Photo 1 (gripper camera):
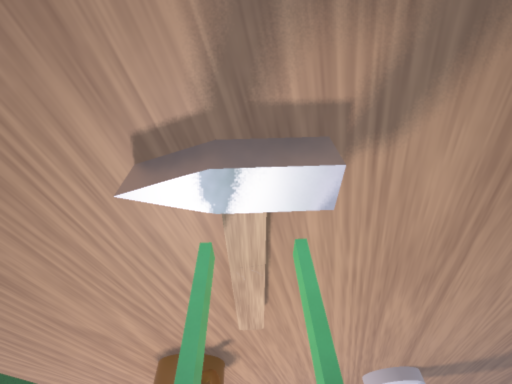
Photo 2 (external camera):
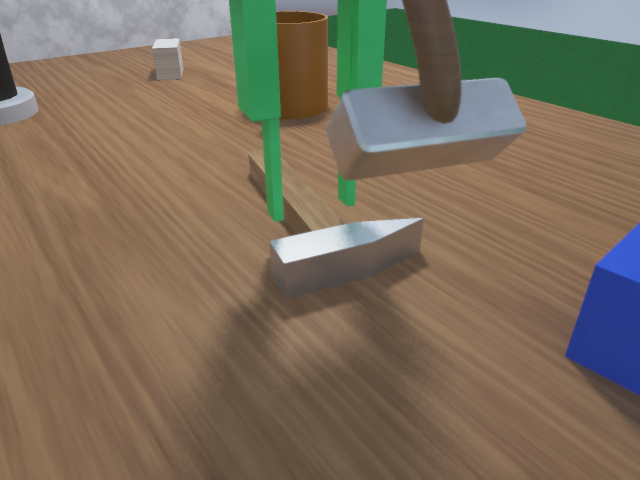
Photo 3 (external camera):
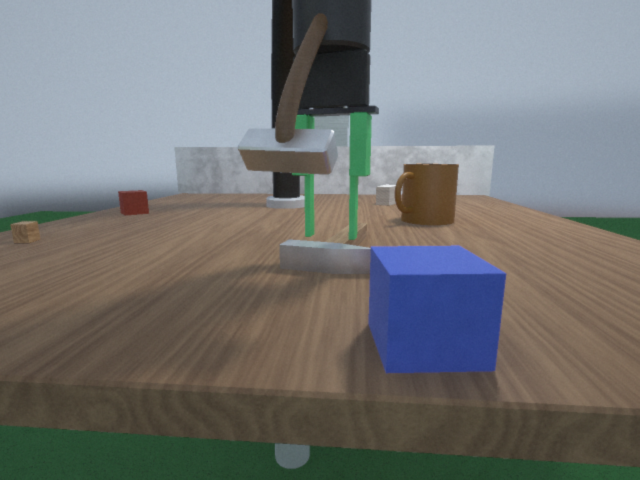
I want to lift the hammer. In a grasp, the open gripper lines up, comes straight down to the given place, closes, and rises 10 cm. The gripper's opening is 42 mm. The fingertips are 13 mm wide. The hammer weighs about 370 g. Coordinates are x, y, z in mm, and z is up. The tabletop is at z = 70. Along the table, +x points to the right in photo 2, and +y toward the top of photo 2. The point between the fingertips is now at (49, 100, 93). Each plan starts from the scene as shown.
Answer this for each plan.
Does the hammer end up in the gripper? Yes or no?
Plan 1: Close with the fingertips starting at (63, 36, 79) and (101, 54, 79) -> No
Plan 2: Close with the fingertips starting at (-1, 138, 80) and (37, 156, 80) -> No
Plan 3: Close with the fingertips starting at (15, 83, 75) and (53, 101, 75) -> No
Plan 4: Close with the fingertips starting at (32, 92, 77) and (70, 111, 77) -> Yes
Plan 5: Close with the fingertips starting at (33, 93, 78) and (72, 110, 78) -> Yes
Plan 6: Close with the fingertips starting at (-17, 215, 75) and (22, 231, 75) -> No
